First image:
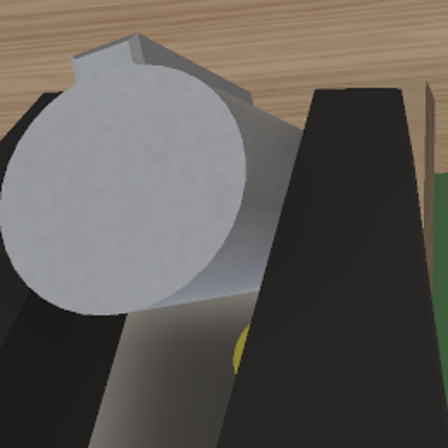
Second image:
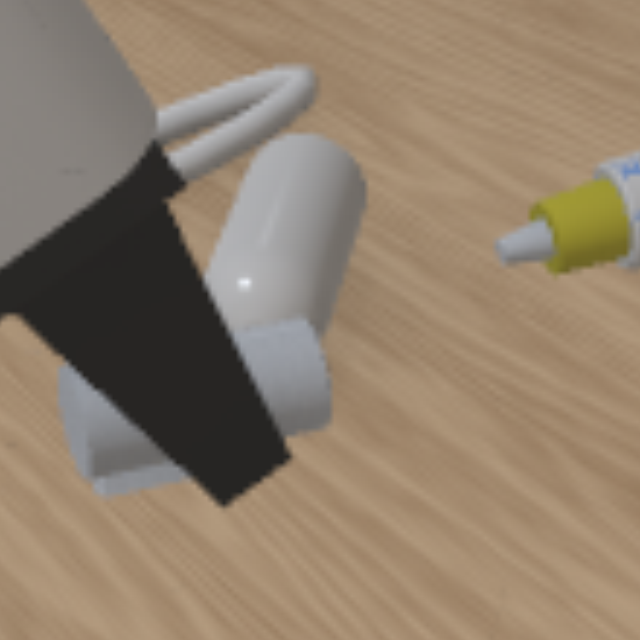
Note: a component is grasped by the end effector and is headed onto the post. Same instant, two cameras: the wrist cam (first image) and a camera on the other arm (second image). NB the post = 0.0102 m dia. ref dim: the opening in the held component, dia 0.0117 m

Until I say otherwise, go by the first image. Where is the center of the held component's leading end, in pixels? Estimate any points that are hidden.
[276, 205]
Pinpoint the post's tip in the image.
[257, 354]
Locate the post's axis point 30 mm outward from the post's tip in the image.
[146, 355]
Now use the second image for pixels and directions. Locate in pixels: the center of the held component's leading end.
[313, 373]
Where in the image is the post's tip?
[500, 252]
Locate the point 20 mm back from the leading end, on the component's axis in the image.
[160, 405]
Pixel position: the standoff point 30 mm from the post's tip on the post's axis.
[270, 323]
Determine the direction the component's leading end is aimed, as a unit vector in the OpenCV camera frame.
[0.92, -0.25, 0.30]
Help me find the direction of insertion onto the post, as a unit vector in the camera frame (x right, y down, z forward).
[0.92, -0.33, 0.23]
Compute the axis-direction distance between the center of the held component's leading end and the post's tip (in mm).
24
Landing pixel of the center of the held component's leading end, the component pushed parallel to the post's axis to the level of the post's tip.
[489, 318]
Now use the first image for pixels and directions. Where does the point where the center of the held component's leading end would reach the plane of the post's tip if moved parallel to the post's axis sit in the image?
[332, 236]
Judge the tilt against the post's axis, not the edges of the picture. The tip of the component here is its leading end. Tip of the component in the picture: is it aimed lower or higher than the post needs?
higher
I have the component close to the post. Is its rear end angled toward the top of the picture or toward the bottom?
Bottom
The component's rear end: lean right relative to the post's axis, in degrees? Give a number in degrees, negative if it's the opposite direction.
0
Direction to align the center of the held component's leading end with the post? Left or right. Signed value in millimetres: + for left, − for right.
7
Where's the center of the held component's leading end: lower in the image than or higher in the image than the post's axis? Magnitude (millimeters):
12 mm higher
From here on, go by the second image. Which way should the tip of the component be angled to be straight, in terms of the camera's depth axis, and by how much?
Toward the camera, 3°
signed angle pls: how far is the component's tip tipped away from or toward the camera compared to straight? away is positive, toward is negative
+3°
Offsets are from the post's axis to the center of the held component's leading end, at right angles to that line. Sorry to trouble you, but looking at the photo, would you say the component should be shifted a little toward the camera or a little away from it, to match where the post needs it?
toward
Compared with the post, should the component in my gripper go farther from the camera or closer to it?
It should go closer to the camera.
